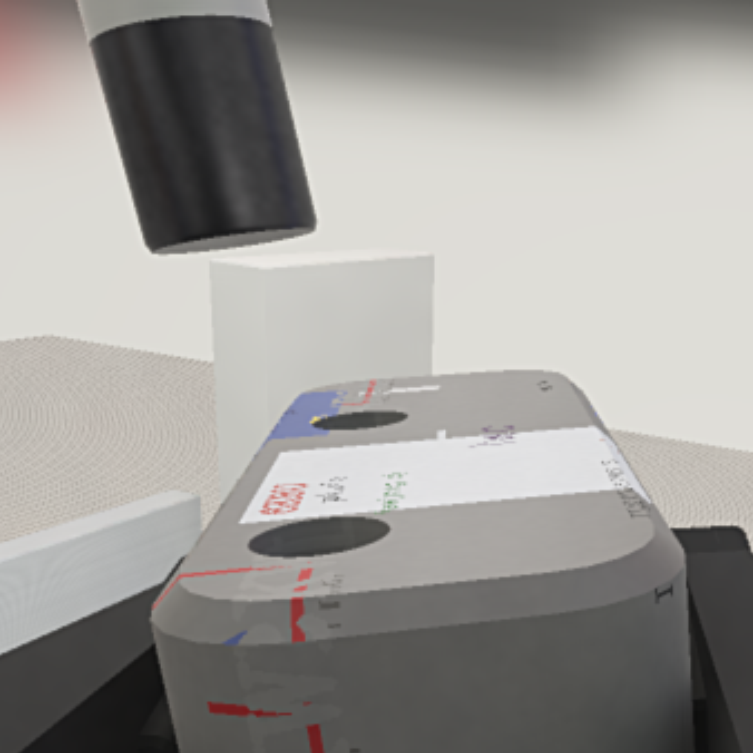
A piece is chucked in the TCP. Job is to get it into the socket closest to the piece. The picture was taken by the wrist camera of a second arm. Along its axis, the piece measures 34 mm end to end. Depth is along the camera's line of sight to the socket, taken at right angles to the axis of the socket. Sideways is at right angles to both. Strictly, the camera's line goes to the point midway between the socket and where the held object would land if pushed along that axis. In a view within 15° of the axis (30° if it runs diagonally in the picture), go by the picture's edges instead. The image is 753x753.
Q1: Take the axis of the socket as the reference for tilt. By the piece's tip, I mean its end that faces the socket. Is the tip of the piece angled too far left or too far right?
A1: Too far right

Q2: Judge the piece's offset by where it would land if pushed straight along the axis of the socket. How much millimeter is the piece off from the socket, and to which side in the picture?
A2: 1.6 mm to the left

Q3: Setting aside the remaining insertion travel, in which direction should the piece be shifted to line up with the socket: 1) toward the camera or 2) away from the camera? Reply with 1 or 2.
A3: 2

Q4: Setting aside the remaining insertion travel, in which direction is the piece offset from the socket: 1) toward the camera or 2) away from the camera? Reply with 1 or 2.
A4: 1

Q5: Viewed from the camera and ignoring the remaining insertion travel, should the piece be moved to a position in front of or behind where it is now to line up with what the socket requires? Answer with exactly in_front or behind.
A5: behind

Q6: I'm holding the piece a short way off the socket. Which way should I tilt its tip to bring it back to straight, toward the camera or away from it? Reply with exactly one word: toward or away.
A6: away
